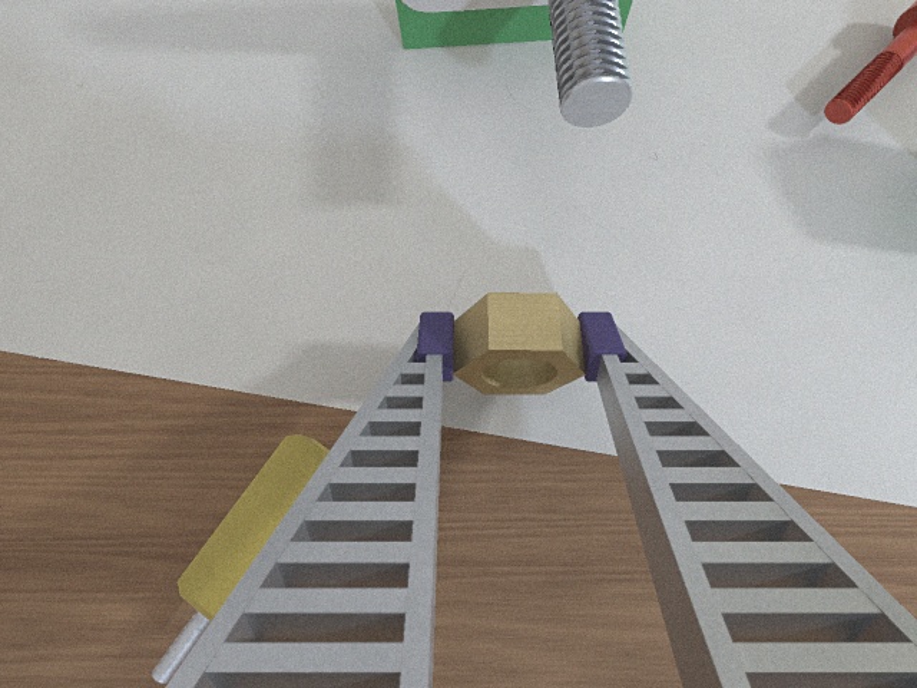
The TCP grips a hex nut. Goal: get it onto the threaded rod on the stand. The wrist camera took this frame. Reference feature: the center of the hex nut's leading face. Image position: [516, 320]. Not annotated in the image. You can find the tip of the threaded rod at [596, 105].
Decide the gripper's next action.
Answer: Swing the hex nut's rear end 10° away from the camera, pivoting on its leading end. Shift the hex nut 22 mm right and 16 mm towards the camera. Then slide it straight on.
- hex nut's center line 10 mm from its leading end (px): [518, 359]
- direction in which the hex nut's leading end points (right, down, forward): [0.01, -0.90, 0.44]
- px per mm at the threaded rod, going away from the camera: 3.1
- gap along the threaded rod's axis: 42 mm
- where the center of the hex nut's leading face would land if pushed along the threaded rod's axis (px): [504, 165]
